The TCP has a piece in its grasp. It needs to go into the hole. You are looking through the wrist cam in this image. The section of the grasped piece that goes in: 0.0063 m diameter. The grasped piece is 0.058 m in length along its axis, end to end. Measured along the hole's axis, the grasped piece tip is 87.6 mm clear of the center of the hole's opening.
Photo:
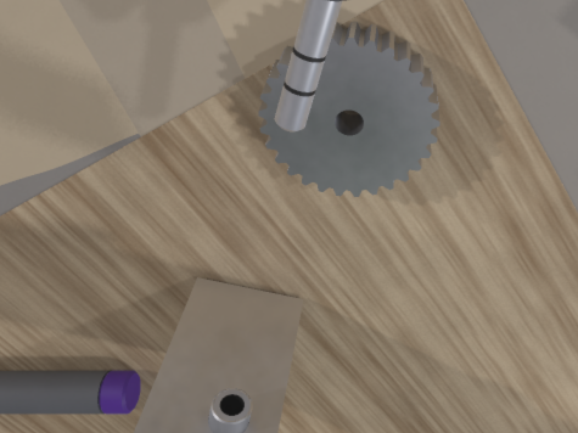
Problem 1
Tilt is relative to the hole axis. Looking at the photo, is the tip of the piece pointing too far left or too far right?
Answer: It's pointing too far left.
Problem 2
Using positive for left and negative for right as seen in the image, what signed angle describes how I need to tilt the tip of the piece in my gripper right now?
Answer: -3°
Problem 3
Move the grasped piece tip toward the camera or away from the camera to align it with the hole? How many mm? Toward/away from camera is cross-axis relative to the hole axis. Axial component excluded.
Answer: Toward, 2.3 mm
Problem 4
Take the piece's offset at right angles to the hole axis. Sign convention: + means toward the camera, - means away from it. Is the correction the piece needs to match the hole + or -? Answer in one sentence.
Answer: The correction is +.
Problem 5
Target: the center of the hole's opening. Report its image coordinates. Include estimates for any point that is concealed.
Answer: (232, 405)
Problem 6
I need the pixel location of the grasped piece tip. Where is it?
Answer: (288, 125)
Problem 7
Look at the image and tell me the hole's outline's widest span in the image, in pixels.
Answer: 25 px
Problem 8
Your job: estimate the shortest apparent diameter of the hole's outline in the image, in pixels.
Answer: 21 px
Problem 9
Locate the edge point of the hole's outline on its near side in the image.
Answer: (229, 415)
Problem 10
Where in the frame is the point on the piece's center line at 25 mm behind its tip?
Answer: (320, 14)
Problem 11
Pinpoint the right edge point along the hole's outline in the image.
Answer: (244, 406)
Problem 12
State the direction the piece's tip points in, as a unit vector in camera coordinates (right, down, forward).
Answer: [-0.32, 0.82, 0.48]
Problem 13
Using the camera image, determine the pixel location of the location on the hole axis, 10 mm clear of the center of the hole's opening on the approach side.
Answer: (237, 380)
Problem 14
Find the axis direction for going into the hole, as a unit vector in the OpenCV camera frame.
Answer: [-0.27, 0.83, 0.48]
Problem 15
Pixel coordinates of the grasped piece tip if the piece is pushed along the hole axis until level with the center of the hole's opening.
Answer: (230, 397)
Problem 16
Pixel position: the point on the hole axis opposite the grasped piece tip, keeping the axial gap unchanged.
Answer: (292, 132)
